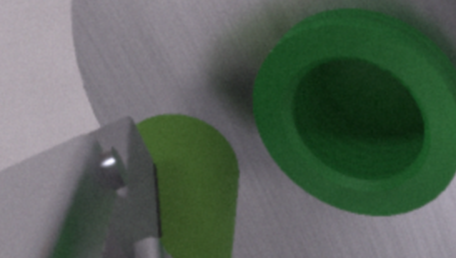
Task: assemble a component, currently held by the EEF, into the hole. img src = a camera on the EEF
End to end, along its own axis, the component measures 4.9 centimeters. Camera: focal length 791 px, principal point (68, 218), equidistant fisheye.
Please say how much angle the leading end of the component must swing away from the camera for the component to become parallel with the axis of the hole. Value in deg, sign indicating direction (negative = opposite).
-20

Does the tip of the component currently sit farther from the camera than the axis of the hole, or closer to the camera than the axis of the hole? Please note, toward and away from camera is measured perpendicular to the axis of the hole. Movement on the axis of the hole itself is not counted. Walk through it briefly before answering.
Leading end at (175, 172), hole at (354, 126)
Gap along the axis ≈ 10.2 mm
Pushed straight in, it lands at (197, 145)
Its miss has a component of 105.6 px farther from the camera
Scale that way ≈ 3.75 px/mm
Offset = 105.6 / 3.75 = 28.2 mm
Final answer: Farther

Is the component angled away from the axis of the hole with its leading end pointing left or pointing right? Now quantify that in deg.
14 degrees left
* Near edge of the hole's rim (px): (390, 80)
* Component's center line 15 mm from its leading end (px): (166, 209)
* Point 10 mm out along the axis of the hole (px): (338, 156)
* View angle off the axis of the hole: 38 degrees
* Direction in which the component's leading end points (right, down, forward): [0.23, -0.51, 0.83]
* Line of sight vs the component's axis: 28 degrees
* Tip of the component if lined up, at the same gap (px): (337, 157)
